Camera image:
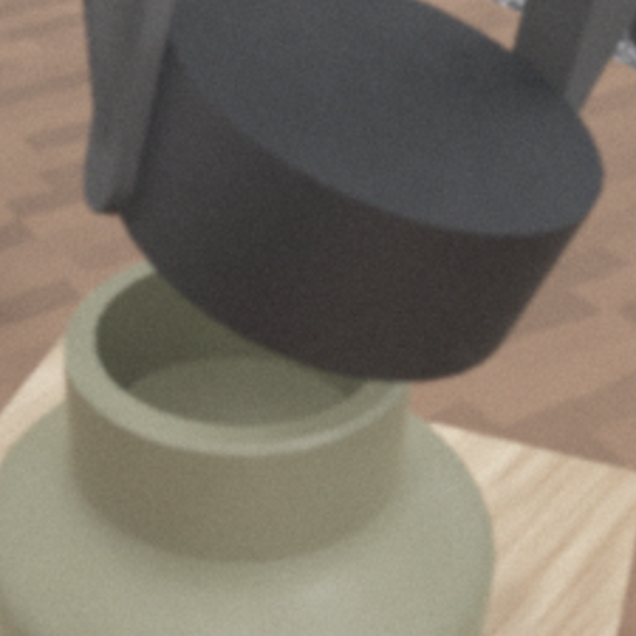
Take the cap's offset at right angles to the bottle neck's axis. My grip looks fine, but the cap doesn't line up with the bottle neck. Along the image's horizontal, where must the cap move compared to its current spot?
To the left of it.
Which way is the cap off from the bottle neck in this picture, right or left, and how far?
Right, 9.5 mm
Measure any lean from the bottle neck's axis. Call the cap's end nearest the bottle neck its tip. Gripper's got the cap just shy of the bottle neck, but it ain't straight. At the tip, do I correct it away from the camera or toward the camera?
Toward
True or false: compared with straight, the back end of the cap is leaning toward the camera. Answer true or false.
true
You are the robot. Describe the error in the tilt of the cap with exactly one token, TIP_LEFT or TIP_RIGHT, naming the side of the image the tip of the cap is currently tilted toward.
TIP_LEFT
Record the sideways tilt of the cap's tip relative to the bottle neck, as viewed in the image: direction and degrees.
Left, 19°
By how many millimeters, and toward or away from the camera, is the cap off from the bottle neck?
4.9 mm toward the camera.
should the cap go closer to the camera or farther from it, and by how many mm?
farther from the camera, 4.9 mm
